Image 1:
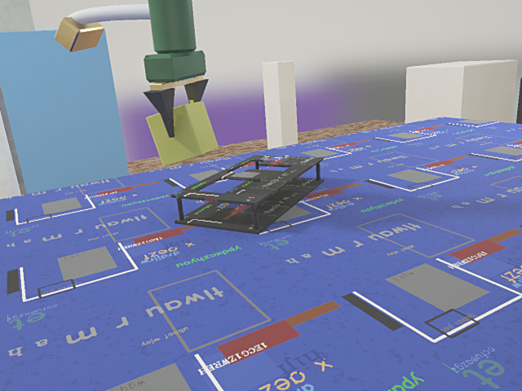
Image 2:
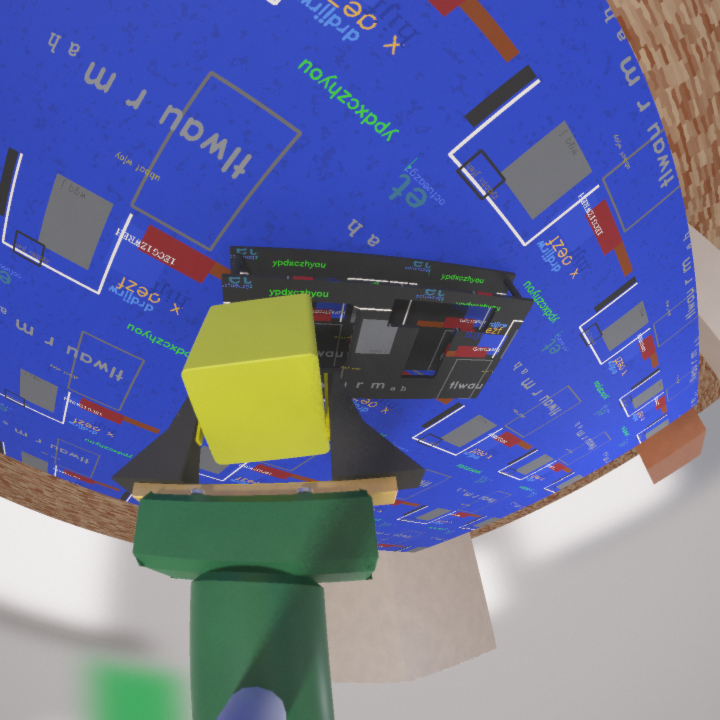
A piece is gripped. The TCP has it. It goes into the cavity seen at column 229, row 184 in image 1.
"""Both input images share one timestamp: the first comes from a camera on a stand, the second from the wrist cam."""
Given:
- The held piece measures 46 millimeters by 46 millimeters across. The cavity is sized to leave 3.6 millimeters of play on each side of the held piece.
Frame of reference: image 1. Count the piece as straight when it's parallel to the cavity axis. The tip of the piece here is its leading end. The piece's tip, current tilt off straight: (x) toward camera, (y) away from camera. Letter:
x

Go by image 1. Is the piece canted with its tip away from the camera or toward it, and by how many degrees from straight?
Tip toward the camera, 9°

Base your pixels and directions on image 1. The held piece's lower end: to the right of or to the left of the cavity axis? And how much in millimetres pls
left, 36.3 mm

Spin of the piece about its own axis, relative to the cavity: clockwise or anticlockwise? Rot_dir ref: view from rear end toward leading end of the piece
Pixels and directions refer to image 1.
anticlockwise

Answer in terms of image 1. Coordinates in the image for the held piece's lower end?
[191, 156]

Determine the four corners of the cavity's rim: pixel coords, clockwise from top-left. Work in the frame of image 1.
[194, 190], [221, 176], [262, 179], [238, 193]

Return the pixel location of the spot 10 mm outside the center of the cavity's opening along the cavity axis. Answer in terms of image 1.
[228, 175]

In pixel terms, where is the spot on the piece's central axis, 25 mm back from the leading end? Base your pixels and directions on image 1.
[183, 133]

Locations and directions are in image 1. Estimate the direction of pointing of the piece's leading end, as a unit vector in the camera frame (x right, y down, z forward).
[0.30, 0.94, 0.18]

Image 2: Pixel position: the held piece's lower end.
[266, 344]

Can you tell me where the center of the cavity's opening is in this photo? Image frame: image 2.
[307, 338]

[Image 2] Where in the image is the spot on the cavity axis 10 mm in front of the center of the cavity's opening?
[307, 351]

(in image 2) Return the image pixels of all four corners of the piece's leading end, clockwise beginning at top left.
[209, 306], [309, 293], [319, 377], [231, 388]

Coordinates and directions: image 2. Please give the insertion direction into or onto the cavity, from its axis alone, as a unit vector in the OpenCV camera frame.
[-0.12, -0.73, 0.67]

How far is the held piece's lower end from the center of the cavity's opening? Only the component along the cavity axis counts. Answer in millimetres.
34.6 mm

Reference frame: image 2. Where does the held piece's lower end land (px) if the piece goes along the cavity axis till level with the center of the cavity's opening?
[270, 298]

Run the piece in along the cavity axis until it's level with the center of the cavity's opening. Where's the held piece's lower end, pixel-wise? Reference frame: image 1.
[195, 188]

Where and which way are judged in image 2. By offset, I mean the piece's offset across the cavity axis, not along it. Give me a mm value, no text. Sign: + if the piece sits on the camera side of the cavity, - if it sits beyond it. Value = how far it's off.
29.6

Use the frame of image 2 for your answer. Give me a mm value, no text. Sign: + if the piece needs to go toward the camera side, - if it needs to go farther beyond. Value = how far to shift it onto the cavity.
-29.6
